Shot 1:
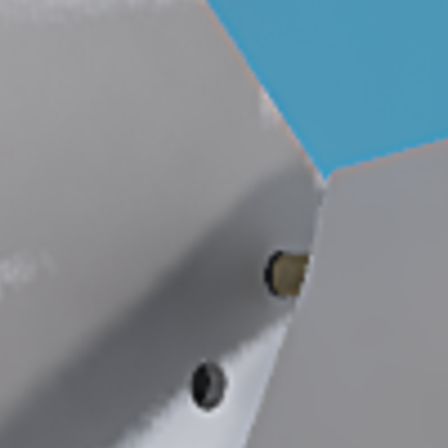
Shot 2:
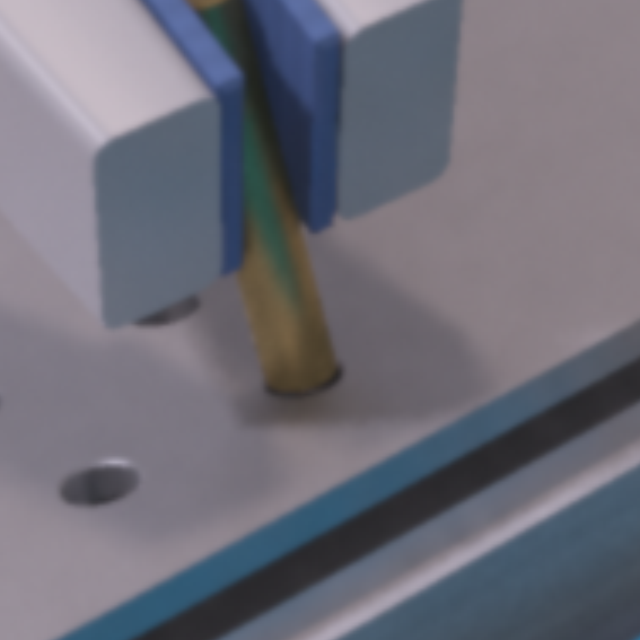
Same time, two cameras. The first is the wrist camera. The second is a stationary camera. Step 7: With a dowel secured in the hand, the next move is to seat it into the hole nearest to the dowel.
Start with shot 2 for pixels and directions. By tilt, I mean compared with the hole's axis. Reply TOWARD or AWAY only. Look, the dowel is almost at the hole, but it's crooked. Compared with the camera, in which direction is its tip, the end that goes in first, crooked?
AWAY
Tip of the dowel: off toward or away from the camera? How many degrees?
Away, 4.8°
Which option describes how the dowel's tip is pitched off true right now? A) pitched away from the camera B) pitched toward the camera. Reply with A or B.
A
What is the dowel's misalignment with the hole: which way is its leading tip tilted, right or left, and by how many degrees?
Right, 1.6 degrees
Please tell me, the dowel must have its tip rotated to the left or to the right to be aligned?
To the left.
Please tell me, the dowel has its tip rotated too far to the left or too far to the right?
Too far to the right.
